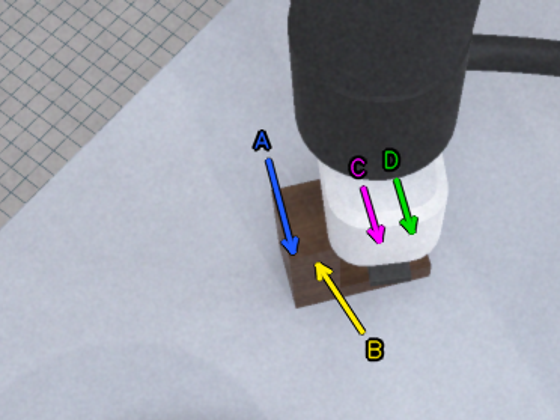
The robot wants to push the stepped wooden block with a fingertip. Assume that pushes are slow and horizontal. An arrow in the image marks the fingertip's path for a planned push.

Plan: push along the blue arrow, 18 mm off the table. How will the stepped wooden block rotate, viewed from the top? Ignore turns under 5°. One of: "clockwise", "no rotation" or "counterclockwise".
counterclockwise

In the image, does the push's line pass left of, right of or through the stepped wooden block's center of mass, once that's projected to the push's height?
Left of it

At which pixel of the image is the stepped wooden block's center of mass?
(329, 247)
